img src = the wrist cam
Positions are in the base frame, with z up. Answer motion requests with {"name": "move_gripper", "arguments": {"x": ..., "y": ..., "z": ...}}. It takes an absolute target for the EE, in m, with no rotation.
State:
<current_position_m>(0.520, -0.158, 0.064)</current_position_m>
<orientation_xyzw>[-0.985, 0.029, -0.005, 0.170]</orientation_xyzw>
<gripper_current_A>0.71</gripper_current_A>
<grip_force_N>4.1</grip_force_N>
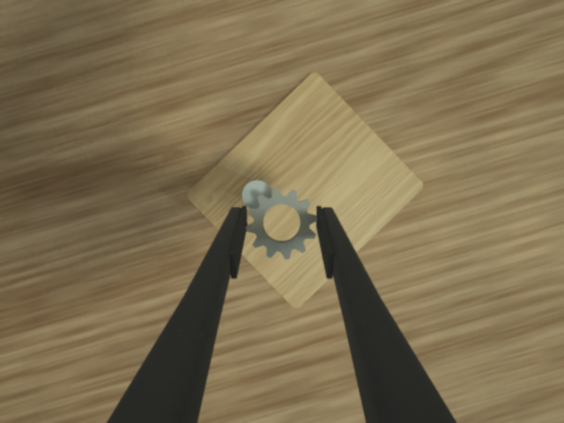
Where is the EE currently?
(0.520, -0.158, 0.064)
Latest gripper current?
0.71 A
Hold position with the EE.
{"name": "move_gripper", "arguments": {"x": 0.520, "y": -0.158, "z": 0.064}}
